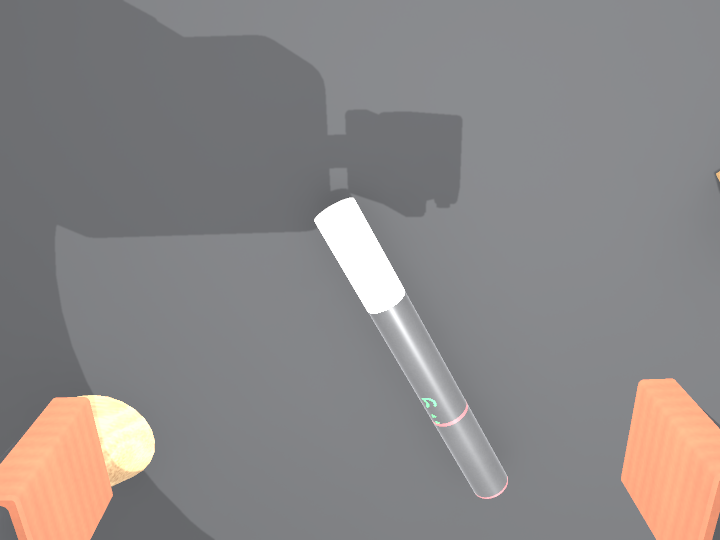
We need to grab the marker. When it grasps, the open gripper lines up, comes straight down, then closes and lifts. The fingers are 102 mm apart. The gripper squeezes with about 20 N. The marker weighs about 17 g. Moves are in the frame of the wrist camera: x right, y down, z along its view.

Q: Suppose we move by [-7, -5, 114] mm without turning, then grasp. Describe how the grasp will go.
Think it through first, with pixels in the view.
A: Open fingertips: [214, 346] and [476, 337]
Their height above the table: 7 mm
Way in: clear.
The fingers overlap it by 9 mm from their tips.
Width at the pads: 23 mm
Once gripped, the pads press on it head-on.
Weight: about 17 g
Center of mass: [420, 360], 10 mm horizontally from the middle of where it's gripped
The pads can hold that.
Answer: It's held firmly, and lifts cleanly.
